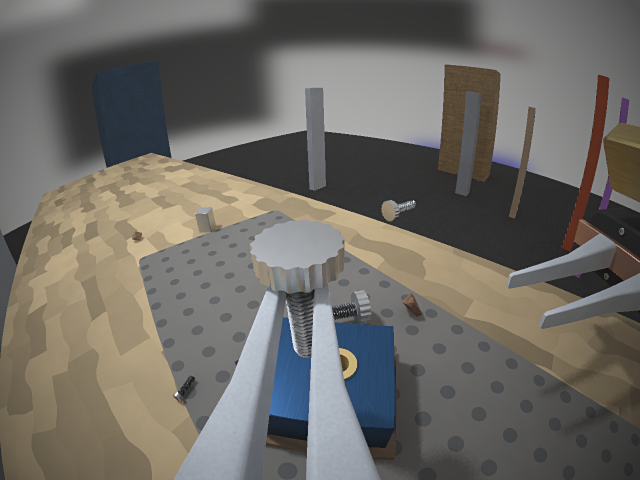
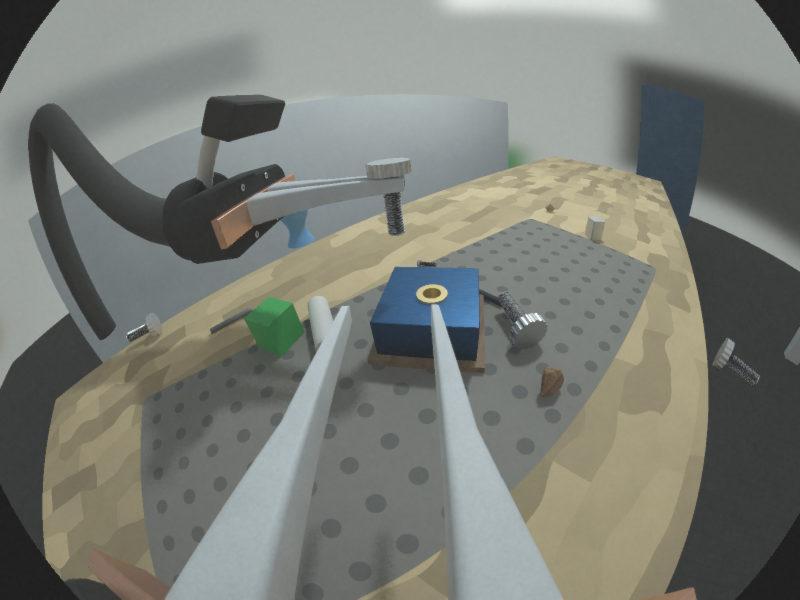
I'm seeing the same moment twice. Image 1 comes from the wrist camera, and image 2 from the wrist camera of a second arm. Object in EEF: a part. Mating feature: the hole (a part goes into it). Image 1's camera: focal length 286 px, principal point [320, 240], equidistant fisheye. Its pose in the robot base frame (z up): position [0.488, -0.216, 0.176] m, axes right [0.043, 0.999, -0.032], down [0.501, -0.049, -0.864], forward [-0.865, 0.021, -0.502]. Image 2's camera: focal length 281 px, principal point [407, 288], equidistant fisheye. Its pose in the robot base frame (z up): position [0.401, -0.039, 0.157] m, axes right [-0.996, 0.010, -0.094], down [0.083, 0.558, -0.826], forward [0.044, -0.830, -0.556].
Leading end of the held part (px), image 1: [308, 347]
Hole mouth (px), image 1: [337, 363]
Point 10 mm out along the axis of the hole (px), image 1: [337, 352]
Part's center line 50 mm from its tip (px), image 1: [297, 242]
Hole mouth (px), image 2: [431, 293]
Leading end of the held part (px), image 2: [396, 233]
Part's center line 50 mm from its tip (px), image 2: [388, 161]
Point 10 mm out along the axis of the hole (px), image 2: [431, 281]
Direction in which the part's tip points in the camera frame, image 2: [0.10, 0.83, 0.55]
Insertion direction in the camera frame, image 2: [0.09, 0.83, 0.56]
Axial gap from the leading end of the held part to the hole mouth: 43.1 mm
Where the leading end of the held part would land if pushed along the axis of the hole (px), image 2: [403, 284]
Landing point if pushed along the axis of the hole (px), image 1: [313, 396]
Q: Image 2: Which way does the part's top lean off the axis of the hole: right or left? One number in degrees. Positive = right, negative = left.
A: 0
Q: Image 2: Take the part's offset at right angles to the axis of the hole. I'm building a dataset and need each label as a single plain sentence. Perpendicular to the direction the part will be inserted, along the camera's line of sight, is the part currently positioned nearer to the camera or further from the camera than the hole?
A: It is positioned further from the camera.
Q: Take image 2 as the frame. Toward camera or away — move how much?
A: 14.4 mm toward the camera.
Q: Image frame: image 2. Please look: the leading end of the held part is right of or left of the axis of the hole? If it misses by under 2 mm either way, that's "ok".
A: Left
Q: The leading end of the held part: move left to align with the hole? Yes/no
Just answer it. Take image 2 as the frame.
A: No
